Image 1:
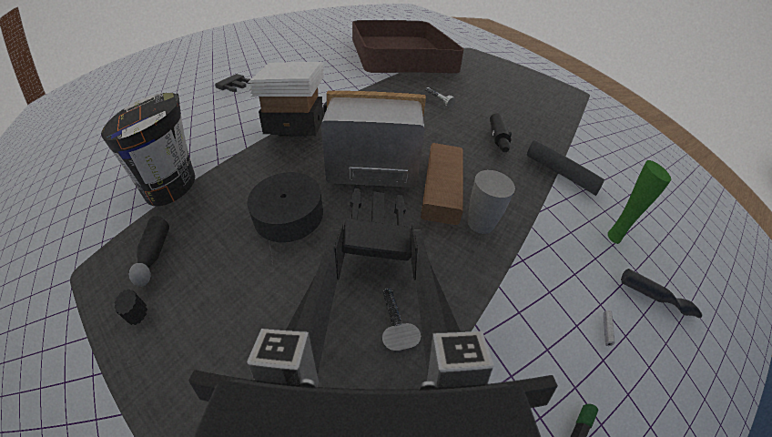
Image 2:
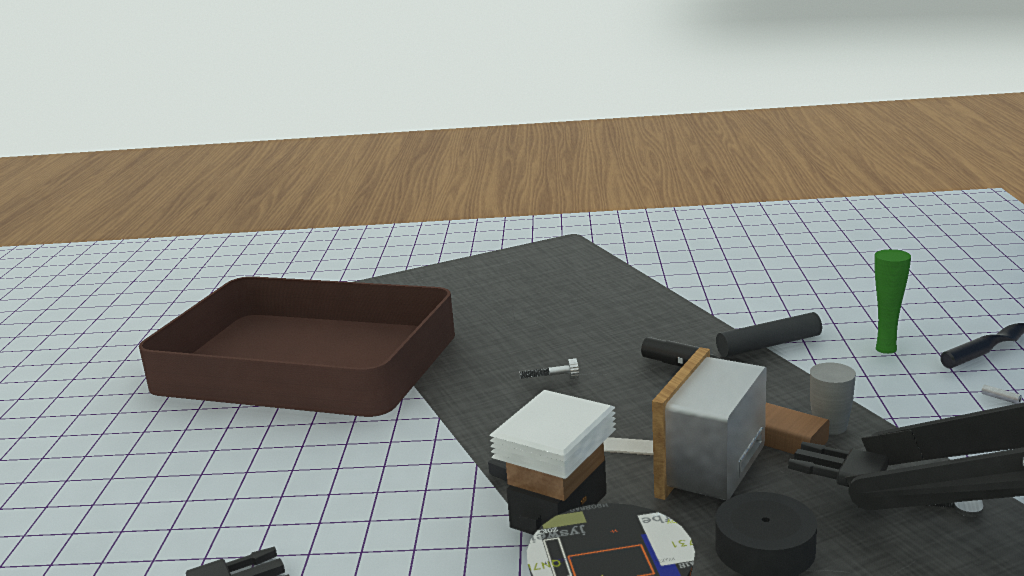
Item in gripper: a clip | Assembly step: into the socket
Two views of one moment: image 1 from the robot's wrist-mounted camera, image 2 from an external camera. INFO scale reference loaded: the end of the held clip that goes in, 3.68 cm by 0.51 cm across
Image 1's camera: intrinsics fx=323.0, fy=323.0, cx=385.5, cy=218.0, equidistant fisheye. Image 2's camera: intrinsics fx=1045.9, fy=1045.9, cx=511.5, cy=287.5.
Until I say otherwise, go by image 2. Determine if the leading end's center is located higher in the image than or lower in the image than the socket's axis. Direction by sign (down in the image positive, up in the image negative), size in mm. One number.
-4

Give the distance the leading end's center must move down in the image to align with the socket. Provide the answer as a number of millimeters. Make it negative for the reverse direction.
+4

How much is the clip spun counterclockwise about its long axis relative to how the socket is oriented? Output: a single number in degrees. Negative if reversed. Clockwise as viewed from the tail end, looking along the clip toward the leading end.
-10

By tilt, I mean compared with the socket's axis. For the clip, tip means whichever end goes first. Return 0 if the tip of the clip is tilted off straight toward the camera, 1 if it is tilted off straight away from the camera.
0

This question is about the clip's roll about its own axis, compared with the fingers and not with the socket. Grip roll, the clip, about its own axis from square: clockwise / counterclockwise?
clockwise

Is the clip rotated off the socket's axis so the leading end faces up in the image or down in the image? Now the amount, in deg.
up, 1°
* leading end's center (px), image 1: (378, 194)
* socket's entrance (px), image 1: (378, 175)
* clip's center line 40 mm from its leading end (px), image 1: (377, 241)
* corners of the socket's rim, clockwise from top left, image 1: (352, 170), (404, 173), (403, 180), (352, 177)
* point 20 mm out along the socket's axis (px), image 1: (377, 193)
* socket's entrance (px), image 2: (751, 452)
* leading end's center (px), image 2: (795, 454)
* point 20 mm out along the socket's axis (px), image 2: (784, 459)
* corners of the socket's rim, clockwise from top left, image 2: (761, 432), (761, 442), (741, 473), (741, 463)
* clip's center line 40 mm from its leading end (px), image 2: (865, 470)
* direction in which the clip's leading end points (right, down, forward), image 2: [-0.88, -0.15, 0.45]
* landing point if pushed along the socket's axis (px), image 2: (752, 445)
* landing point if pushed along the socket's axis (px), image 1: (379, 170)

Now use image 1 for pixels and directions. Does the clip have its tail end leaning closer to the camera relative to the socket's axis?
no

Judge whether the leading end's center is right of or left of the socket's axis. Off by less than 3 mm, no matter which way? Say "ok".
ok

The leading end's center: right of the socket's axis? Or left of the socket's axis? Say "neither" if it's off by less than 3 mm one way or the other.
neither
